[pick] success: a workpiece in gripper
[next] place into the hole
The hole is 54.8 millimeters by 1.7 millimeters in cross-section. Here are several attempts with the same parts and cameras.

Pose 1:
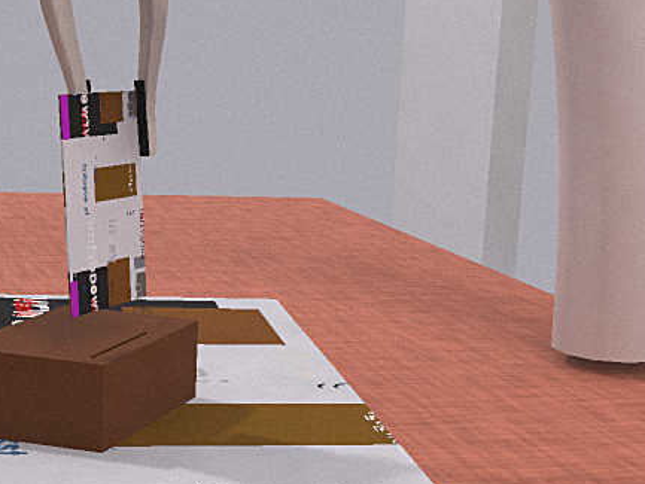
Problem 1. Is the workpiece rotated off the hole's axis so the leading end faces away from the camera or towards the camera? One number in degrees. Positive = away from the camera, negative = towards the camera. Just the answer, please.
-1
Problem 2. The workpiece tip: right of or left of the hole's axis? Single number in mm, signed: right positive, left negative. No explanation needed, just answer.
-4.5
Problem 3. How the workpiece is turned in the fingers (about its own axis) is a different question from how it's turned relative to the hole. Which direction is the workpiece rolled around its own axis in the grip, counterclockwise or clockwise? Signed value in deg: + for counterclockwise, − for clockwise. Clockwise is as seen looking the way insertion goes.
10
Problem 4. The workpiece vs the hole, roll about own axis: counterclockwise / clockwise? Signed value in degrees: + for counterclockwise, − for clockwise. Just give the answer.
-9

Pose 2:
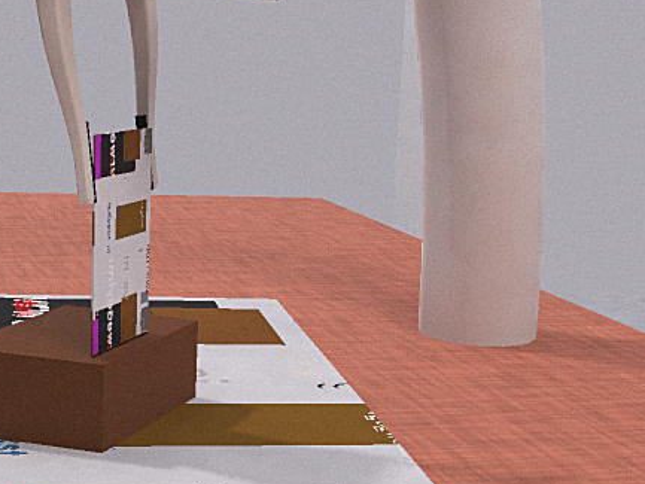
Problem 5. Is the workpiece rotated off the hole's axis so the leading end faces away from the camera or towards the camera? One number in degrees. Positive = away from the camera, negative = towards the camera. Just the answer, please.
0
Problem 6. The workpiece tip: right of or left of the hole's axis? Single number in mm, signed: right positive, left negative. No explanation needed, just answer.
0.0
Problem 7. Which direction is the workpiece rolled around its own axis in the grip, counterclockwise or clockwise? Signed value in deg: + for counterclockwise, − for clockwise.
0
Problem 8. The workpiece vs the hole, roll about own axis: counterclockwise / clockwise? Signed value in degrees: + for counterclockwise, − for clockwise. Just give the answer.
0
